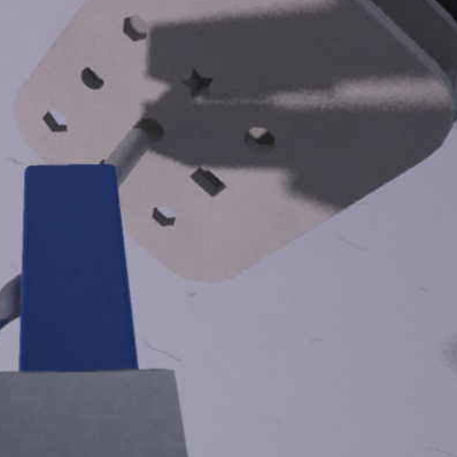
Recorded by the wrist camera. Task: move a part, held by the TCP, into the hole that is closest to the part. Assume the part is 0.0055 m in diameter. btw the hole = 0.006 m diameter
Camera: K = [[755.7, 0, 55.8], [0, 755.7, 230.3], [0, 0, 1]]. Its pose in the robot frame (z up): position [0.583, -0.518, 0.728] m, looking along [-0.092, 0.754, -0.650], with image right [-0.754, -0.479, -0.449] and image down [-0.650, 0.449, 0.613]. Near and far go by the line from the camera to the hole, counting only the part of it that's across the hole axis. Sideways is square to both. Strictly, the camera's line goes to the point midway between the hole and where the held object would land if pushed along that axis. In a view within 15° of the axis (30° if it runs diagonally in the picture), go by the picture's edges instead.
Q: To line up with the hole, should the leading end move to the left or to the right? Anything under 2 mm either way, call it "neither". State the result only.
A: neither

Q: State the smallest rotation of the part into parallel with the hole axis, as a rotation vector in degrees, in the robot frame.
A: [-3, -2, 0]

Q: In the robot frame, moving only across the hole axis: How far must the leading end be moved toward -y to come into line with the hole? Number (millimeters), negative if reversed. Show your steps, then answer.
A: Move to the right ≈ 0.9 mm, along [-0.99, -0.15, 0.00]
Move away from the viewer ≈ -2.4 mm, along [-0.15, 0.99, 0.00]
y: 0.9 × -0.15 + -2.4 × 0.99 = -2.5 mm
=> 2.5

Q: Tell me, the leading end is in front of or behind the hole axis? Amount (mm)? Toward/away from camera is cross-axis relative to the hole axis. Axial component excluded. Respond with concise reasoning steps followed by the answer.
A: Leading end at [139, 138], hole at [150, 130]
Gap along the axis ≈ 1.5 mm
Pushed straight in, it lands at [142, 135]
Its miss has a component of 8.6 px away from the viewer
Scale that way ≈ 3.62 px/mm
Offset = 8.6 / 3.62 = 2.4 mm
=> Behind, 2.4 mm

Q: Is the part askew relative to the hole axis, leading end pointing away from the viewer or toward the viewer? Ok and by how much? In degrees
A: Away, 3°

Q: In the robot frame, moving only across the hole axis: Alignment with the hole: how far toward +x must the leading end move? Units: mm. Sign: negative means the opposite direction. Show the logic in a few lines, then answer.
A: Move to the right ≈ 0.9 mm, along [-0.99, -0.15, 0.00]
Move away from the viewer ≈ -2.4 mm, along [-0.15, 0.99, 0.00]
x: 0.9 × -0.99 + -2.4 × -0.15 = -0.5 mm
=> -0.5

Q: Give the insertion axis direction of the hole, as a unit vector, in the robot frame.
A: [0.00, 0.00, -1.00]

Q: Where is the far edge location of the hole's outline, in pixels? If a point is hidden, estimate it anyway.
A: [144, 139]

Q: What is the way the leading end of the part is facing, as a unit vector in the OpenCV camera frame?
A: [0.45, -0.56, 0.69]

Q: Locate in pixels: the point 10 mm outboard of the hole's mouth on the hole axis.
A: [133, 156]

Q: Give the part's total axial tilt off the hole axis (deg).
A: 4°
